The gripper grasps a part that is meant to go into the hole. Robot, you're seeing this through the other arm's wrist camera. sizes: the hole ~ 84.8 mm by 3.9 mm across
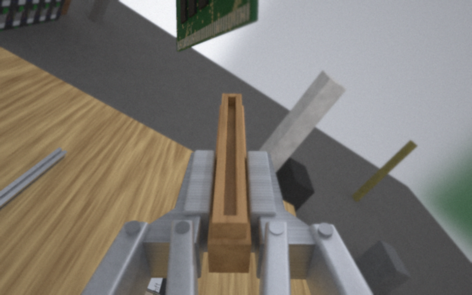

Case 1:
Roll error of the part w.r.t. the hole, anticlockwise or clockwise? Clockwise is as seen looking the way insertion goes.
anticlockwise
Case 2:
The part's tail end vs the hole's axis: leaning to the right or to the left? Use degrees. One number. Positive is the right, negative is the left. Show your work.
Leading end at [202, 41]
10 mm back along its center line: [202, 10]
If it were straight, that would be at [201, 10]
The difference has a component of 0.6 px to the right
At about 3.02 px/mm, that's 0.6 / 3.02 = 0.2 mm
Its tail end leans asin(0.2 / 10) = 1° that way, so its leading end points to the left
So: 1
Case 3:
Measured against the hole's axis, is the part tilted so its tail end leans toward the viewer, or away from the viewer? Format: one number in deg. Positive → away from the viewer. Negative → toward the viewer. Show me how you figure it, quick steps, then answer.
If it were straight, the part would be seen about 75° from end-on
It's seen about 97° from end-on
Its tail end leans 97 - 75 = 22° away from the viewer, so its leading end points toward the viewer
So: 22
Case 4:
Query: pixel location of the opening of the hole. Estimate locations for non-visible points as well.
[231, 138]
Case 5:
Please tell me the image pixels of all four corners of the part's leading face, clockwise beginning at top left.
[177, 51], [247, 22], [254, 22], [181, 51]
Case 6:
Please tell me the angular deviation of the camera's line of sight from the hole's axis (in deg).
57
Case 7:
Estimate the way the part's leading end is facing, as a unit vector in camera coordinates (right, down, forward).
[-0.02, 0.98, 0.22]
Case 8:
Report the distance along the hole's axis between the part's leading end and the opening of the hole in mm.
39.6 mm
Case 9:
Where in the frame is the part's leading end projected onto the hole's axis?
[232, 42]
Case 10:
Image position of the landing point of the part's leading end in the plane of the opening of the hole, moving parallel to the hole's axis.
[206, 138]
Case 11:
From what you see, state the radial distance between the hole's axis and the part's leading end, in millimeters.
10.4
